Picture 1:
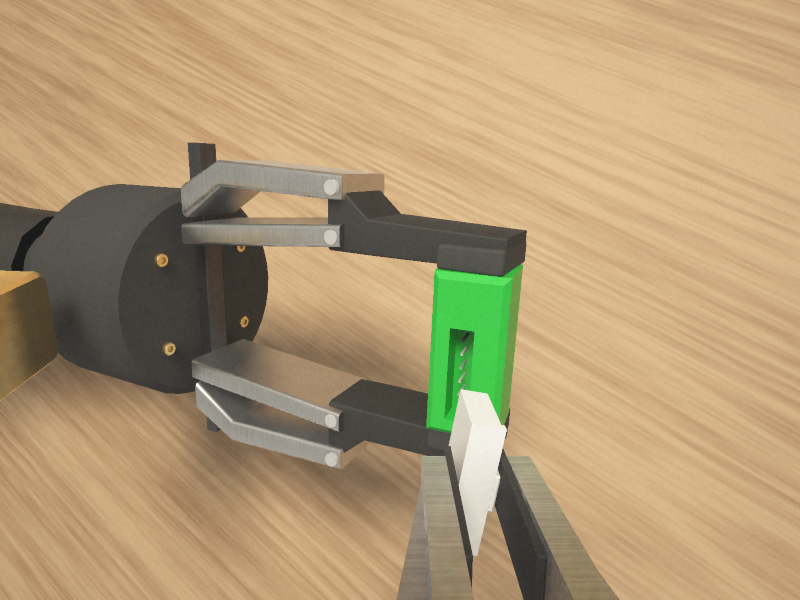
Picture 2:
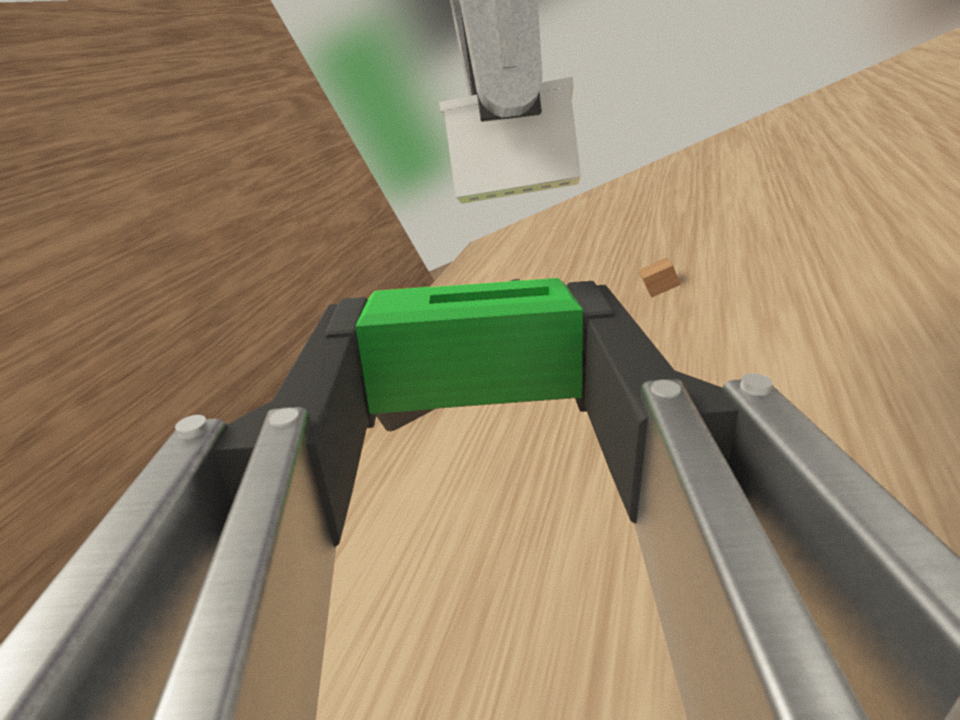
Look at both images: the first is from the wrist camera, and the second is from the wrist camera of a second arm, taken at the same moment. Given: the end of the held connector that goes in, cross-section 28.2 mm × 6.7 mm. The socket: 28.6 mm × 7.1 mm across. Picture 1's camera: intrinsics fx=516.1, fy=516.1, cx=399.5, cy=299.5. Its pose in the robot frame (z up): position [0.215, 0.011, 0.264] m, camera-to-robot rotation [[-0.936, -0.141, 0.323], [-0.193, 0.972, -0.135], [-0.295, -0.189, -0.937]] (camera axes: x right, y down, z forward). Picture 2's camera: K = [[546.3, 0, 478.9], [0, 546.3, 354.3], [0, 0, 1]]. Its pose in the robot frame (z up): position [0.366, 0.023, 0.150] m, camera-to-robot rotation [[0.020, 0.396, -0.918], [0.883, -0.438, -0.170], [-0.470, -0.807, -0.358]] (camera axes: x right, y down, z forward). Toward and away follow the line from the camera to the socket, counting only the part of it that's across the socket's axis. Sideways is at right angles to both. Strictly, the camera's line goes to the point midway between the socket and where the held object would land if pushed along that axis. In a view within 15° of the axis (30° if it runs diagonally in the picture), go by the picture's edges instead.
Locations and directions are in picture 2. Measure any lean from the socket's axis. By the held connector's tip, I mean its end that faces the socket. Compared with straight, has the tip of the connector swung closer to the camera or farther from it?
closer

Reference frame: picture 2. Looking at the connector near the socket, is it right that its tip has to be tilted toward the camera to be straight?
No

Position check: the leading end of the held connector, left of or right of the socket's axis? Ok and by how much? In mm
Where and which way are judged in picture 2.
8 mm right

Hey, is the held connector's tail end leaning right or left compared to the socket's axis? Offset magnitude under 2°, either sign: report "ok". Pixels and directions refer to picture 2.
left

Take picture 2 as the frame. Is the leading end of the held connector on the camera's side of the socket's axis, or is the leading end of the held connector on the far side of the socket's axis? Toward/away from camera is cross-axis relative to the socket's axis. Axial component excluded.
far side

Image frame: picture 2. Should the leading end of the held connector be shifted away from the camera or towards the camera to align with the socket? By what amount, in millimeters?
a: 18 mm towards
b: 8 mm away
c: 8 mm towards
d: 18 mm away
c

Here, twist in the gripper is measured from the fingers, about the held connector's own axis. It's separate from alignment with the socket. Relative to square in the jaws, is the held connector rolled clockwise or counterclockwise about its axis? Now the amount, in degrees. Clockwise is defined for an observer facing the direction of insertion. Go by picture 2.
10° clockwise

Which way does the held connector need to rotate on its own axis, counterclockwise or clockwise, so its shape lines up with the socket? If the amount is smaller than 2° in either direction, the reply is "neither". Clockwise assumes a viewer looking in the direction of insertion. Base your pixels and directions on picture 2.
counterclockwise

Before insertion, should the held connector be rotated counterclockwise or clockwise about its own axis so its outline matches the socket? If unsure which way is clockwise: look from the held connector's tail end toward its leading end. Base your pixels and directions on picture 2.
counterclockwise
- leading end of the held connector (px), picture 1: [462, 443]
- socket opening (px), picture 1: [458, 376]
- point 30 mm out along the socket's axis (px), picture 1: [427, 423]
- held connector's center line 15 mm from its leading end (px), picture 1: [470, 475]
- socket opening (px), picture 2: [490, 294]
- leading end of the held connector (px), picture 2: [518, 191]
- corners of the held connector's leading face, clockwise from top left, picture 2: [455, 198], [581, 177], [579, 184], [460, 204]
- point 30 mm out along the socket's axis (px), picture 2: [482, 158]
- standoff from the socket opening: 22 mm
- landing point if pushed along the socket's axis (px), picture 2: [521, 284]
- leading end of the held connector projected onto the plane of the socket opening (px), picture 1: [480, 406]
